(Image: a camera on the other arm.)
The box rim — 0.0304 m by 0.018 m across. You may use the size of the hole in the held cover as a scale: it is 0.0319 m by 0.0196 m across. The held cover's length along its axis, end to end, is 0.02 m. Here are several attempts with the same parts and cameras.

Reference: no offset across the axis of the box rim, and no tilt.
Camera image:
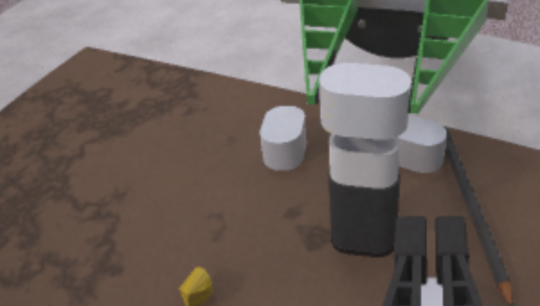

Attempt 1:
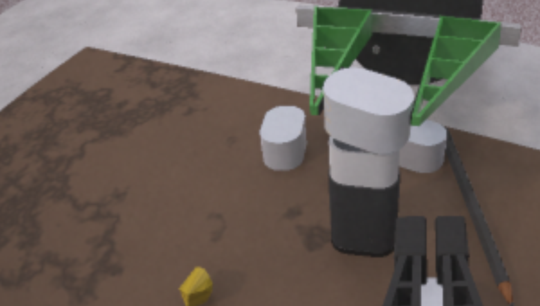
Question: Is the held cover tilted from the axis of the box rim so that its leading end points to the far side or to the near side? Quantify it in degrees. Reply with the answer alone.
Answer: Far side, 6°
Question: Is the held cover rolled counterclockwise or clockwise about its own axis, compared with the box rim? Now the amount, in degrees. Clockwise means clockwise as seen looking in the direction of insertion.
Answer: Clockwise, 17°
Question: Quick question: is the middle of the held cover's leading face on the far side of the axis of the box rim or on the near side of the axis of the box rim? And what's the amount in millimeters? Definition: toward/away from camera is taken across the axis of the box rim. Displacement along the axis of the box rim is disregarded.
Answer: Near side, 2 mm
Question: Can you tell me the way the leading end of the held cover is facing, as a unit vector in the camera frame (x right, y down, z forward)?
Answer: [-0.06, 0.69, 0.72]

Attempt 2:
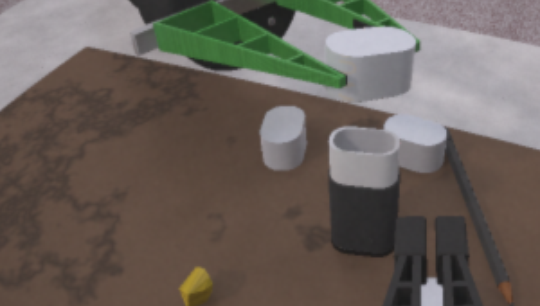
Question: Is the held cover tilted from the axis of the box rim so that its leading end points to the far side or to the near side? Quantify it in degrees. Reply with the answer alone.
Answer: Near side, 2°
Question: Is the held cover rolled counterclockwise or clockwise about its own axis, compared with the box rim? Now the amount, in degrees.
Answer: Counterclockwise, 30°
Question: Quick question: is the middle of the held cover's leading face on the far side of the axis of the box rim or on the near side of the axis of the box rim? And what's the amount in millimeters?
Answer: Far side, 8 mm
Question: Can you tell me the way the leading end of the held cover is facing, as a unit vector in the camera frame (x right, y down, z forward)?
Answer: [-0.08, 0.78, 0.62]

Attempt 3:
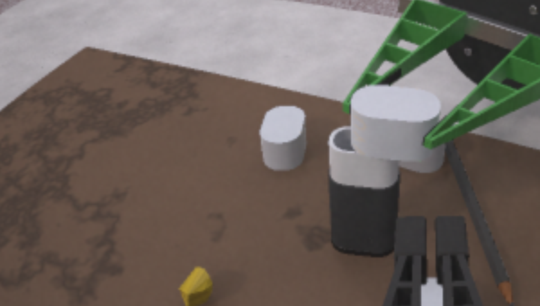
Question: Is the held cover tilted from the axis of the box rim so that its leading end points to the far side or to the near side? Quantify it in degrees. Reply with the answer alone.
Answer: 0°
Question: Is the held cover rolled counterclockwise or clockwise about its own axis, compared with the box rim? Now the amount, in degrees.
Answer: Counterclockwise, 1°
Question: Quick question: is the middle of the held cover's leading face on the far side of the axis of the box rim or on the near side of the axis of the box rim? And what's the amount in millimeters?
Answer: Near side, 1 mm
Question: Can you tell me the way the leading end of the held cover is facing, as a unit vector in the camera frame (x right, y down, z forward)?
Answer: [-0.05, 0.76, 0.65]

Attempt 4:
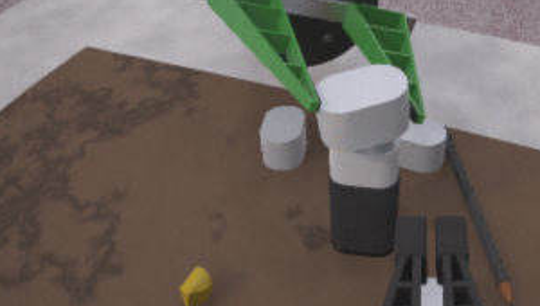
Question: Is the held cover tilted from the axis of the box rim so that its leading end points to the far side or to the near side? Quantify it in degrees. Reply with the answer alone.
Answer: Far side, 6°
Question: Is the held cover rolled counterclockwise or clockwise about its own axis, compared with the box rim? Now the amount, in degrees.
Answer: Counterclockwise, 26°
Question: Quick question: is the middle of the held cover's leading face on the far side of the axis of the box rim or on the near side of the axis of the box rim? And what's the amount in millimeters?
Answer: Near side, 8 mm
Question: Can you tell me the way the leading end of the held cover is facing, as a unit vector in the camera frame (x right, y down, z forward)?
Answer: [0.05, 0.68, 0.73]

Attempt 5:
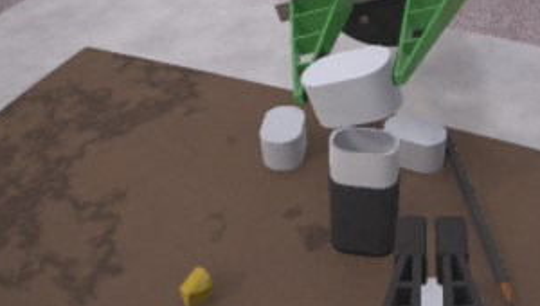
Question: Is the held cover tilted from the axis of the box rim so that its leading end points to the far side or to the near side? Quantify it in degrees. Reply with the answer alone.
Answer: Near side, 2°
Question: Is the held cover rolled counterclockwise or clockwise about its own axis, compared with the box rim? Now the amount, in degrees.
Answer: 0°
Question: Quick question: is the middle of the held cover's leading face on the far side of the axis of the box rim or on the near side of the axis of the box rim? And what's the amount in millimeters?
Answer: Near side, 2 mm
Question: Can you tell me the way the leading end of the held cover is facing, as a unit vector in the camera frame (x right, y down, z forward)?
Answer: [0.27, 0.75, 0.60]

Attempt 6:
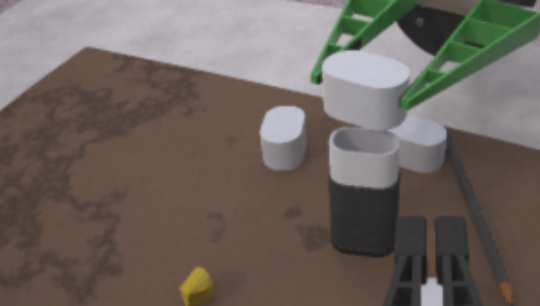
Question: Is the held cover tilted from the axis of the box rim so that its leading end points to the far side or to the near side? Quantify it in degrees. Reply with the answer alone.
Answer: 0°
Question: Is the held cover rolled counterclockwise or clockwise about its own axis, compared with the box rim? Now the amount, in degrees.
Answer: Clockwise, 19°
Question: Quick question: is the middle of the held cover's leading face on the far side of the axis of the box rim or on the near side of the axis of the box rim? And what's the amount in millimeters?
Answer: Far side, 7 mm
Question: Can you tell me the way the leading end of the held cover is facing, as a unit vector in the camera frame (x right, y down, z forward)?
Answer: [-0.05, 0.76, 0.65]

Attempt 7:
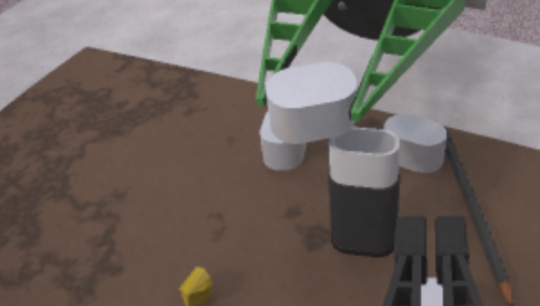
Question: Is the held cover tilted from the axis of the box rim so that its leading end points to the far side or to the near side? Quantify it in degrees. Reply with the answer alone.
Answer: Far side, 10°
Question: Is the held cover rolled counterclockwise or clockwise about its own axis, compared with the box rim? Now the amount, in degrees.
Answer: Counterclockwise, 26°
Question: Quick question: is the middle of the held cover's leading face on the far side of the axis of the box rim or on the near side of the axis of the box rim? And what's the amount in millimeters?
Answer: Far side, 4 mm
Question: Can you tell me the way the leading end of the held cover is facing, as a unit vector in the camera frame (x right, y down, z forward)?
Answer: [-0.08, 0.64, 0.76]
